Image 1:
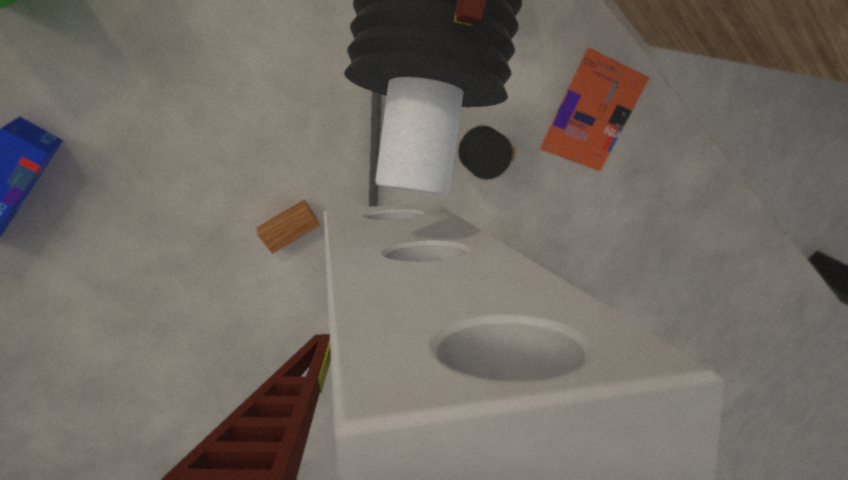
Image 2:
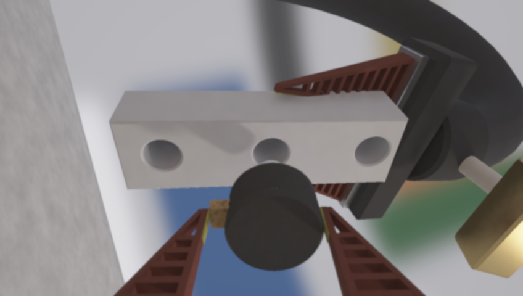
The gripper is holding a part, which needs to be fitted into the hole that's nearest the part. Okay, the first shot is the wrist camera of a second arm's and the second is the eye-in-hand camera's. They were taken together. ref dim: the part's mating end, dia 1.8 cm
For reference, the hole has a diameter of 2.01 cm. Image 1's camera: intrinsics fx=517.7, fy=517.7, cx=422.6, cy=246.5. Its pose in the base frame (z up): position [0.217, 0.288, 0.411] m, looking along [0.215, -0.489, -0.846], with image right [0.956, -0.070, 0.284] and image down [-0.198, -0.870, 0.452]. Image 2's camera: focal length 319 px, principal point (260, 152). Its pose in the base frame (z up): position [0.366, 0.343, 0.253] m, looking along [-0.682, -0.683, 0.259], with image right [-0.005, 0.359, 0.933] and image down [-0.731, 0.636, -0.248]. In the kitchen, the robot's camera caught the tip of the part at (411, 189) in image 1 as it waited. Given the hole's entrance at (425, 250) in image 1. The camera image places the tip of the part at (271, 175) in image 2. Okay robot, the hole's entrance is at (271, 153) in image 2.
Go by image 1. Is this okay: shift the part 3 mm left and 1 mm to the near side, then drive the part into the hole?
No. That move goes the wrong way. Swing the part's back end 11 deg left and 8 deg to the near side, pivoting on its leading end. Shift the part 3 mm right and 1 mm to the near side. Then guide it straight in.
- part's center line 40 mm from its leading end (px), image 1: (435, 21)
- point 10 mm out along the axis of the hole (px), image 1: (424, 210)
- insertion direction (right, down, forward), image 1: [0.04, 0.97, 0.22]
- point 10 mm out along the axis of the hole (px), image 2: (273, 165)
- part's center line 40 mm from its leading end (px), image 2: (273, 222)
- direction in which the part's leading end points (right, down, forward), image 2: [0.00, -0.42, 0.91]
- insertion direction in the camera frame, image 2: [-0.10, -0.60, 0.80]
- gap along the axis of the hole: 15 mm
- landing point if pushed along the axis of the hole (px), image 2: (267, 157)
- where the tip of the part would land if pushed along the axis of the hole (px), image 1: (414, 249)
